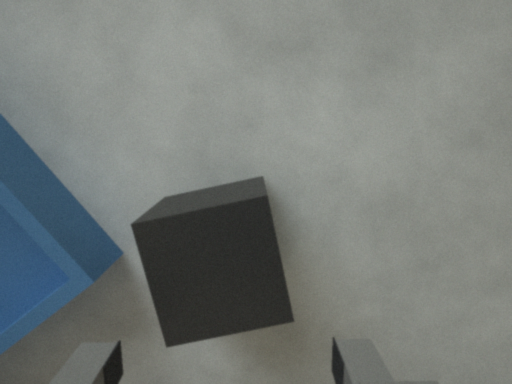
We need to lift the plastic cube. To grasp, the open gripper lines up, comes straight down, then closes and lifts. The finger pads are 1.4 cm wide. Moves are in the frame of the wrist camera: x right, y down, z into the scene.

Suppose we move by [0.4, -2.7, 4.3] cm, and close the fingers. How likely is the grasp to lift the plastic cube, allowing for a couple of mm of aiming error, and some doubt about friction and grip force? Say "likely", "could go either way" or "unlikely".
could go either way

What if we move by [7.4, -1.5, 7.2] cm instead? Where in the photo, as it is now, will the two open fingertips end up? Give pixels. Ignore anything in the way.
[296, 273] and [432, 272]

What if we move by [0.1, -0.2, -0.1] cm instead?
[123, 353] and [335, 350]
